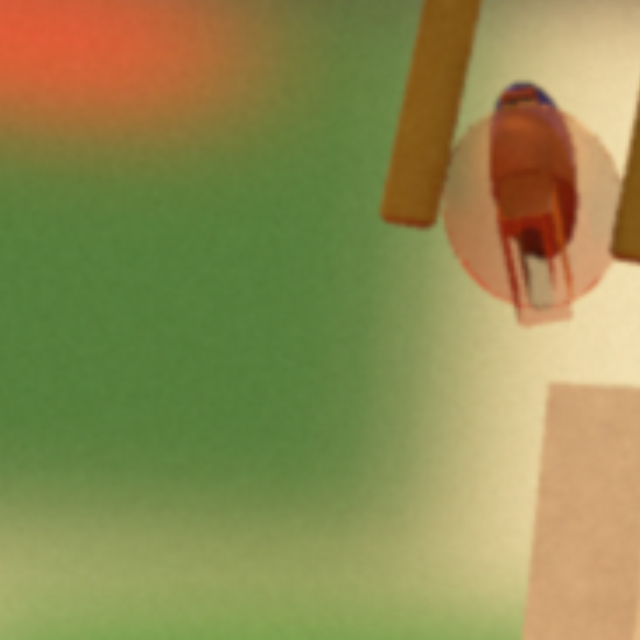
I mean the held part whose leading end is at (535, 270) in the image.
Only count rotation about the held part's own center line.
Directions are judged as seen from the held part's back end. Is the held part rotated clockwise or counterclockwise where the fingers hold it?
clockwise
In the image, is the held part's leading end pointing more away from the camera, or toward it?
toward
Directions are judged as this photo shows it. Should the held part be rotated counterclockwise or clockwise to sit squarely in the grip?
clockwise
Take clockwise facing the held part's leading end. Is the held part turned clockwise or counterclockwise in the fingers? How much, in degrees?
counterclockwise, 19 degrees
